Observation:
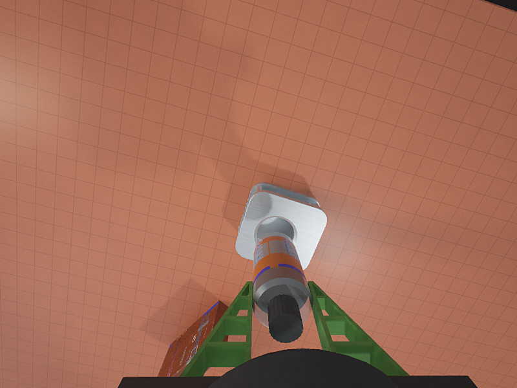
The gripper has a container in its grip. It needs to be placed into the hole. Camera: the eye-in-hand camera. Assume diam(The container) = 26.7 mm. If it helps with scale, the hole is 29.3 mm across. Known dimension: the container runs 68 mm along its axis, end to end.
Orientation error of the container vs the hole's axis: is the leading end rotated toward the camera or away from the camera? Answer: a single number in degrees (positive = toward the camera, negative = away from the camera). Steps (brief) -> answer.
If it were straight, the container would be seen about 30° from end-on
It's seen about 26° from end-on
Its tail end leans 30 - 26 = 4° toward the camera, so its leading end points away from the camera
Answer: -4
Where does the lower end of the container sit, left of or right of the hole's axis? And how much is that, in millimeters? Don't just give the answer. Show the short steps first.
Leading end at (274, 250), hole at (275, 235)
Gap along the axis ≈ 30.2 mm
Pushed straight in, it lands at (272, 230)
Its miss has a component of 2.6 px left
Scale that way ≈ 1.31 px/mm
Offset = 2.6 / 1.31 = 2.0 mm
Answer: 2.0 mm left
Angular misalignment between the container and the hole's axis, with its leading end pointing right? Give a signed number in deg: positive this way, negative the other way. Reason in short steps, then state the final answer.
Leading end at (274, 250)
50 mm back along its center line: (281, 298)
If it were straight, that would be at (280, 305)
The difference has a component of 2.4 px right
At about 2.18 px/mm, that's 2.4 / 2.18 = 1.1 mm
Its tail end leans asin(1.1 / 50) = 1° that way, so its leading end points left
Answer: -1
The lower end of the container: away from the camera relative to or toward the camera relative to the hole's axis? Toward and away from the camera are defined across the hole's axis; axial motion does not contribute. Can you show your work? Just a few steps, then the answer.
Leading end at (274, 250), hole at (275, 235)
Gap along the axis ≈ 30.2 mm
Pushed straight in, it lands at (272, 230)
Its miss has a component of 6.3 px toward the camera
Scale that way ≈ 1.19 px/mm
Offset = 6.3 / 1.19 = 5.3 mm
Answer: Toward
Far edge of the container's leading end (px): (276, 265)
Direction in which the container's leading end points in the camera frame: [0.00, -0.23, 0.97]
